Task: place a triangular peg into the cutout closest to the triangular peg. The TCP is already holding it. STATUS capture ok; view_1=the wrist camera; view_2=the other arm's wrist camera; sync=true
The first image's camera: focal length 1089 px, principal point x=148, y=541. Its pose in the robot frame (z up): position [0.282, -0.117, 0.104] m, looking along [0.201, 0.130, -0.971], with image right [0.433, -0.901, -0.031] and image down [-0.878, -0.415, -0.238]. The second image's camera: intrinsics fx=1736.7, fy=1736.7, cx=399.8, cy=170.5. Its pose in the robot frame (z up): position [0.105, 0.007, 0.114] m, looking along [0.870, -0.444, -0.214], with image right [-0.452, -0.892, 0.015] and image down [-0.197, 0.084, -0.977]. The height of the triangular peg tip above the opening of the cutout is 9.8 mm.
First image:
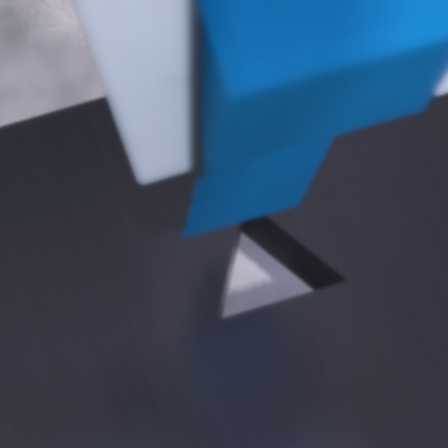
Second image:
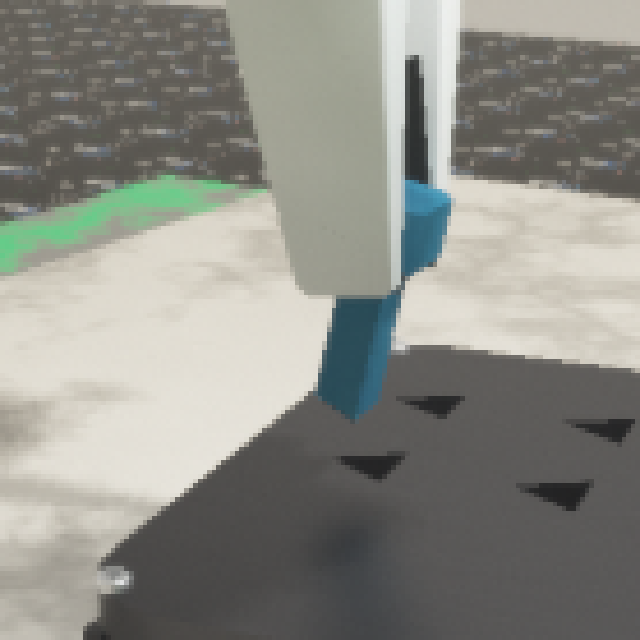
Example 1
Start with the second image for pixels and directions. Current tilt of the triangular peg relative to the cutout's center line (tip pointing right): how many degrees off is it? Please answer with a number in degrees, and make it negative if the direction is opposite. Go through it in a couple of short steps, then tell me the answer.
Tip at x=348, y=407
10 mm back along its center line: x=362, y=346
If it were straight, that would be at x=348, y=344
The difference has a component of 13.2 px right
At about 6.74 px/mm, that's 13.2 / 6.74 = 2.0 mm
Its top leans asin(2.0 / 10) = 12° that way, so its tip points left
So: -12

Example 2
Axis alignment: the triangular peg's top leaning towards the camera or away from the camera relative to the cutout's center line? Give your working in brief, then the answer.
Tip at x=348, y=407
10 mm back along its center line: x=362, y=346
If it were straight, that would be at x=348, y=344
The difference has a component of 1.0 px towards the camera
At about 2.1 px/mm, that's 1.0 / 2.1 = 0.5 mm
Its top leans asin(0.5 / 10) = 3° that way, so its tip points away from the camera
So: towards

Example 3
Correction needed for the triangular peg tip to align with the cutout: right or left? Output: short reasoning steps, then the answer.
Tip at x=348, y=407, cutout at x=373, y=464
Gap along the axis ≈ 9.8 mm
Pushed straight in, it lands at x=347, y=469
Its miss has a component of 25.2 px left
Scale that way ≈ 6.6 px/mm
Offset = 25.2 / 6.6 = 3.8 mm
So: right

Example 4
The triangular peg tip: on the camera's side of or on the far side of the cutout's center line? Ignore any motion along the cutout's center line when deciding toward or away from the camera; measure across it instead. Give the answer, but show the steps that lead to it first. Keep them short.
The second image: tip at x=348, y=407, cutout at x=373, y=464
The first image: tip at x=229, y=190, cutout at x=269, y=265
Let g be the gap along the axis, d the offset away from the second image's camera, and s the offset to the right in the second image
s ≈ -3.8 mm
In the second image it looks 8.3 mm out along the axis: 0.93 g + 0.37 d = 8.3
In the first image it looks -4.3 mm across the axis (right is positive): 0.67 d + 0.75 s = -4.3
Solving: g = 9.8 mm, d = -2.2 mm
So: camera's side
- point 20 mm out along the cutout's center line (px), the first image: x=290, y=133
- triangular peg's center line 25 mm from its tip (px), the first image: x=283, y=33
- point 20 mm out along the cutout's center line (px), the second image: x=374, y=338
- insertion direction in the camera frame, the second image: [-0.01, 0.98, 0.21]
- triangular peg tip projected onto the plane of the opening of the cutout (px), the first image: x=224, y=249
